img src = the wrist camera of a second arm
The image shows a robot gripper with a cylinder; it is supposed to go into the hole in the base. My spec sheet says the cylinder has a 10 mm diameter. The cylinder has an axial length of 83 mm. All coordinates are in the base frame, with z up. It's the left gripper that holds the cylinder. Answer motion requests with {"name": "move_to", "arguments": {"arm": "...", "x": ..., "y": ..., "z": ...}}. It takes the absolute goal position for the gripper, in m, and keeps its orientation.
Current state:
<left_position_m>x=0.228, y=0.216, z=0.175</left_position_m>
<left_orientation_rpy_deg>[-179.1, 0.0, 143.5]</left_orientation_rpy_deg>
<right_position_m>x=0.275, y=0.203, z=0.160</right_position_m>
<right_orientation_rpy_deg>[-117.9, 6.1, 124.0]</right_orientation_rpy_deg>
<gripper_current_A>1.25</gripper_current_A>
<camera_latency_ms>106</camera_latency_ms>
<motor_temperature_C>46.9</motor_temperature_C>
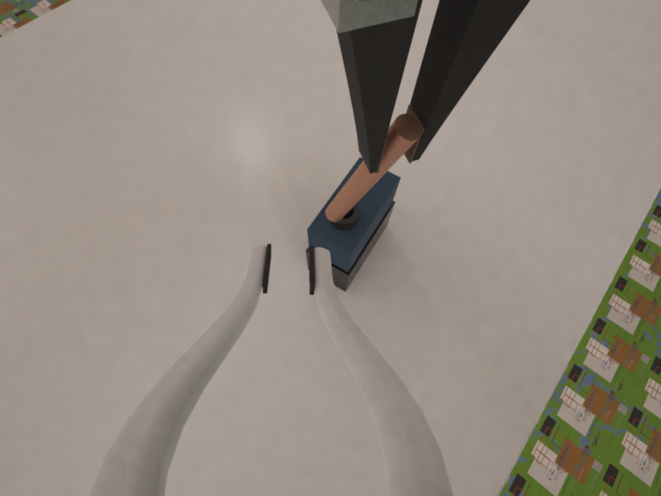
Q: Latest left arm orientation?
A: [-179.1, 0.0, 143.5]

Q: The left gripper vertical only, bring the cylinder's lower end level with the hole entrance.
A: {"name": "move_to", "arguments": {"arm": "left", "x": 0.228, "y": 0.216, "z": 0.166}}
